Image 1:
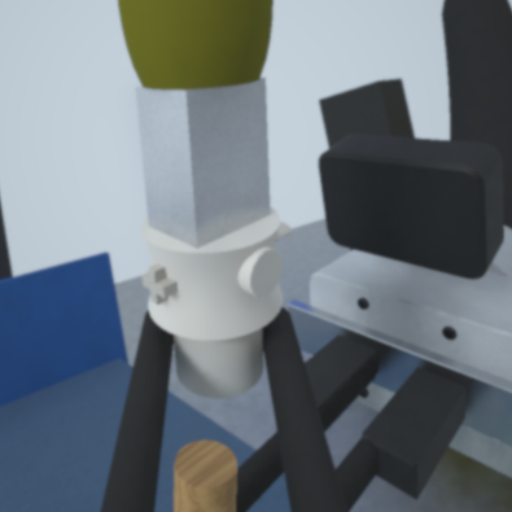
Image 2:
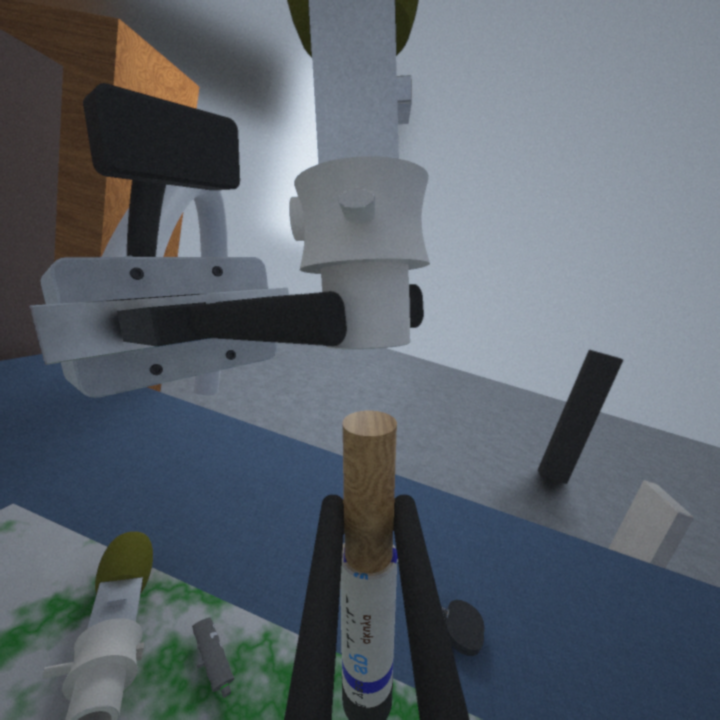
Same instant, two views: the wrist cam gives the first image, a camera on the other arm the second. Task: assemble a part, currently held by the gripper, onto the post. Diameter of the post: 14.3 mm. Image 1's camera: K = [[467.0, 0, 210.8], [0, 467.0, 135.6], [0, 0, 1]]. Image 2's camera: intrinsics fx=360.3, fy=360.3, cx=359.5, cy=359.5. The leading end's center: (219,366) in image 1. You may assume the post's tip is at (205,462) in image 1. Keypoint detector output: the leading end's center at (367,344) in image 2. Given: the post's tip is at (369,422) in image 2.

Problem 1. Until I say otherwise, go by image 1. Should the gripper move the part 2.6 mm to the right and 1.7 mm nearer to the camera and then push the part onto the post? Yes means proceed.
No. That move goes the wrong way. Tilt the part's tail end 5° to the right and 9° further from the camera, pivoting on its leading end. Shift the part 2.6 mm to the left and 1.7 mm nearer to the camera. Then slide it straight on.
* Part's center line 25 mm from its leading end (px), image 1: (213,266)
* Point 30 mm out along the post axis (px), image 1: (209,335)
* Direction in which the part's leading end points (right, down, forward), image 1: [0.06, 0.97, 0.22]
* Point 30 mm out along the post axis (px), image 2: (370,308)
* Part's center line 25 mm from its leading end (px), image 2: (363,234)
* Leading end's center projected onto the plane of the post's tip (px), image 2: (367,428)
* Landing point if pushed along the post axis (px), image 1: (217,457)
